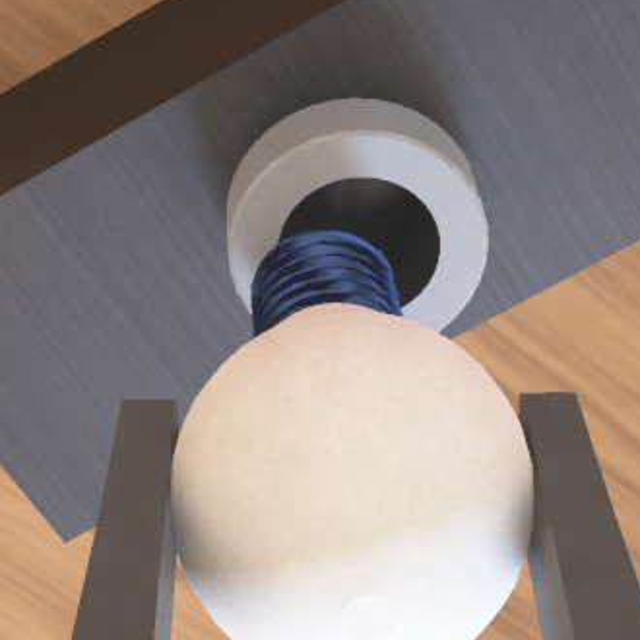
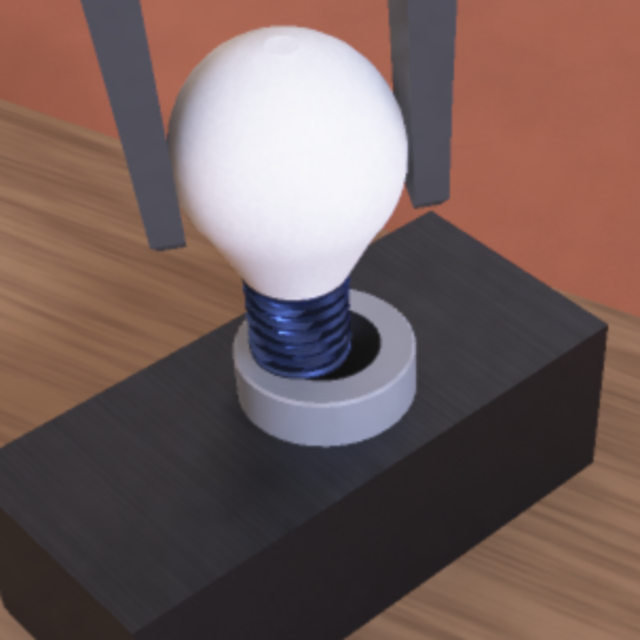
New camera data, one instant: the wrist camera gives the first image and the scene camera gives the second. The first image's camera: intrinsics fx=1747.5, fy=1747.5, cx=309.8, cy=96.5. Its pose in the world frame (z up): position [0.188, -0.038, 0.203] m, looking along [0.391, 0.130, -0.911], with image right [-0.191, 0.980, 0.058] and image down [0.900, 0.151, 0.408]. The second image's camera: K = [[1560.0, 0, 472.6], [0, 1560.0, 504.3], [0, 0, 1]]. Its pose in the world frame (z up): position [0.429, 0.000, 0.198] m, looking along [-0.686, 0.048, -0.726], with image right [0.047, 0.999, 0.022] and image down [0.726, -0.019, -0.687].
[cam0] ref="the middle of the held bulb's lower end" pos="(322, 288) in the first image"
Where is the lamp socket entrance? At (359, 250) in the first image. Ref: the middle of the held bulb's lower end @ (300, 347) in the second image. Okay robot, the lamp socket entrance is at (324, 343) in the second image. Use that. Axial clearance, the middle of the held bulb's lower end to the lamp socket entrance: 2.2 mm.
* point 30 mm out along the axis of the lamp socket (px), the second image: (312, 156)
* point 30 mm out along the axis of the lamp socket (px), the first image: (390, 434)
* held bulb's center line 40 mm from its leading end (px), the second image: (284, 85)
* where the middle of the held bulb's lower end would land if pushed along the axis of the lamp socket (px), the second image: (301, 360)
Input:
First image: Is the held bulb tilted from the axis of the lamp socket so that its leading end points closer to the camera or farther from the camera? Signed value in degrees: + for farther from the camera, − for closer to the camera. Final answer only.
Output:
-1
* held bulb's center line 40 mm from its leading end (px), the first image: (362, 569)
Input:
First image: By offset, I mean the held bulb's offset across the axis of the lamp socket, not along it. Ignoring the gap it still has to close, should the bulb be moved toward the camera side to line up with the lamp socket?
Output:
Yes
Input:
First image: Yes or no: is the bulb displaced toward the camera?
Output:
No
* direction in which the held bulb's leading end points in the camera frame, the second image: [-0.03, 0.68, 0.73]
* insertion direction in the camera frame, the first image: [-0.06, -0.41, 0.91]
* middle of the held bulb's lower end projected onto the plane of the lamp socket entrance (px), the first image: (320, 276)
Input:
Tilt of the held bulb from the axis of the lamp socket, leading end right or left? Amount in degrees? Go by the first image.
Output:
0°
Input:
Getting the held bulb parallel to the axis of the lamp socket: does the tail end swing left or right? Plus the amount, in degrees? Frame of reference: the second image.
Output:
left, 1°
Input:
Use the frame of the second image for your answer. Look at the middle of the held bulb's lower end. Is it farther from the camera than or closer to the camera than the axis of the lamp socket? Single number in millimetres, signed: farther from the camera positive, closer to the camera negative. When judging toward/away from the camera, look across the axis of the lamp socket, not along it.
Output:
-3.2
